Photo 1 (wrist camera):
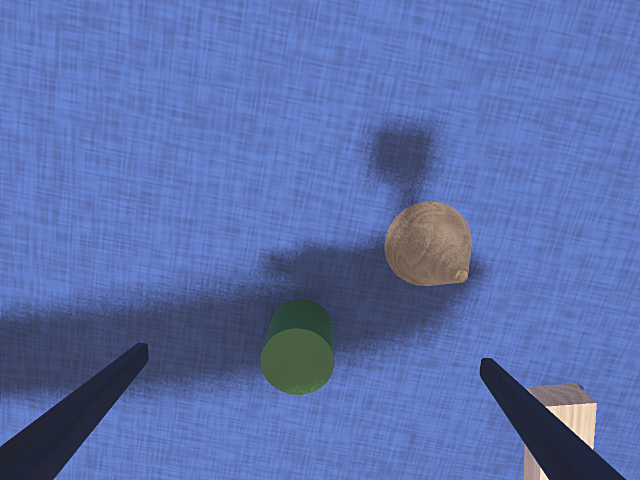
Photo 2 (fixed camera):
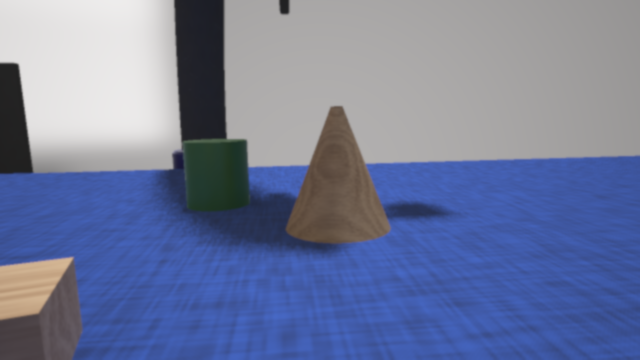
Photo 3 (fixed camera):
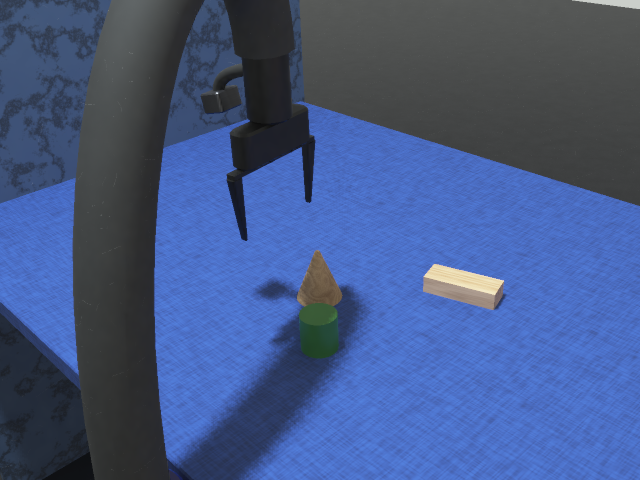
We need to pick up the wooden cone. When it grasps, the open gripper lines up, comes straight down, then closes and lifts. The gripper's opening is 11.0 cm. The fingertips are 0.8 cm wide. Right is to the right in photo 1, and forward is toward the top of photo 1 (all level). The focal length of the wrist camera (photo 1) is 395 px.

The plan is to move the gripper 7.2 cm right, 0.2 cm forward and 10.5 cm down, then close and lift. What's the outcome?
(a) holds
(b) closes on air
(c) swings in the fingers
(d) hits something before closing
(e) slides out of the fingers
a

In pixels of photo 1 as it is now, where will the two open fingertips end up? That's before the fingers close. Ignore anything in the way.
(348, 259) and (535, 267)
